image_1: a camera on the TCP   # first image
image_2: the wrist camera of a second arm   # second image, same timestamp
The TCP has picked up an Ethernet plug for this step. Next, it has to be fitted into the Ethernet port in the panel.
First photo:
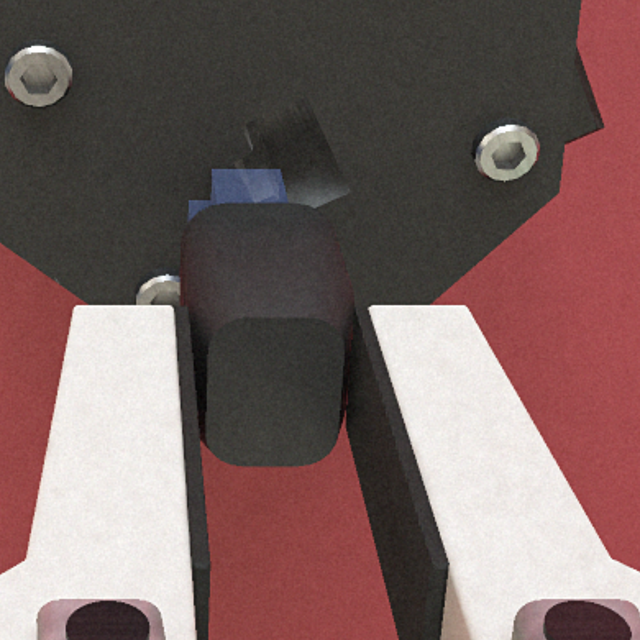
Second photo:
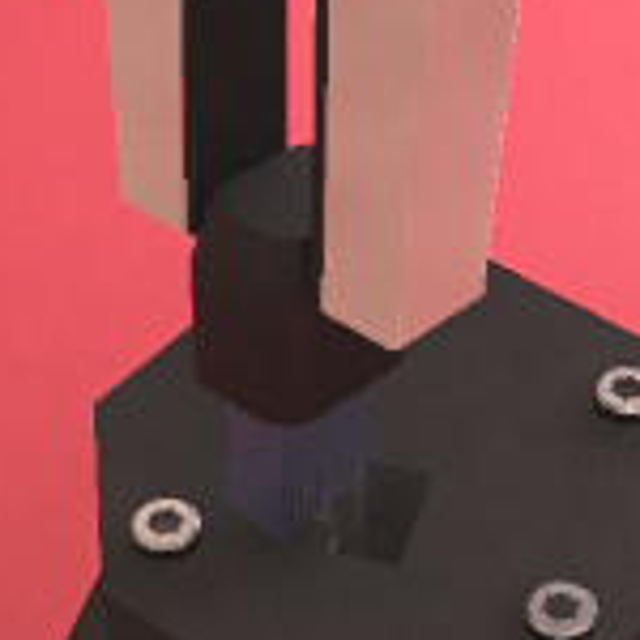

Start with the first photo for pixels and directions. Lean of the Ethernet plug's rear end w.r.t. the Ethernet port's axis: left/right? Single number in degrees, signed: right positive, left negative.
-1
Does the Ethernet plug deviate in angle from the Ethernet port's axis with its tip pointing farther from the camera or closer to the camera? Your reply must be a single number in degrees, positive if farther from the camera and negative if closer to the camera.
7
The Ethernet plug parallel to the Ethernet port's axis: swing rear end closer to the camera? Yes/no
No
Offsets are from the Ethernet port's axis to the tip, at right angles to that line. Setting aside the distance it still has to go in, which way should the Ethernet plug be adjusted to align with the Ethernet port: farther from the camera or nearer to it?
Nearer
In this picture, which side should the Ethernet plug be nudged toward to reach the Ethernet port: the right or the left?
It should be nudged toward the right.
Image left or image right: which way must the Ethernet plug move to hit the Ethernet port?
Image right
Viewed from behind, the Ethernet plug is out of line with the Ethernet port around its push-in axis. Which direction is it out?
Clockwise
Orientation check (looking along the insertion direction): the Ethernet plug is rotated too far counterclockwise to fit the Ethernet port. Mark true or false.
False
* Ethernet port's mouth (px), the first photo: (296, 159)
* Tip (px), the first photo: (243, 222)
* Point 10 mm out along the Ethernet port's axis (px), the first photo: (313, 211)
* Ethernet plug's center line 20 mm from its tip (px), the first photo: (260, 316)
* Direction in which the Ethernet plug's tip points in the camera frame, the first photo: [0.00, -0.44, 0.90]
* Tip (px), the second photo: (298, 495)
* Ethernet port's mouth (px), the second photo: (381, 512)
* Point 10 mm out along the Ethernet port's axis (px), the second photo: (380, 436)
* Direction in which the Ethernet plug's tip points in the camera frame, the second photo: [-0.03, 0.80, 0.61]
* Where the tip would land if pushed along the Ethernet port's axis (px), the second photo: (299, 515)
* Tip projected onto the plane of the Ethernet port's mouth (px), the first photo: (240, 208)
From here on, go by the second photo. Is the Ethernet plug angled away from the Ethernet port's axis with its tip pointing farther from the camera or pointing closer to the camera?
Closer
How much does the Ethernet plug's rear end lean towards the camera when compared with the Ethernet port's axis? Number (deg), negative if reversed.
-7
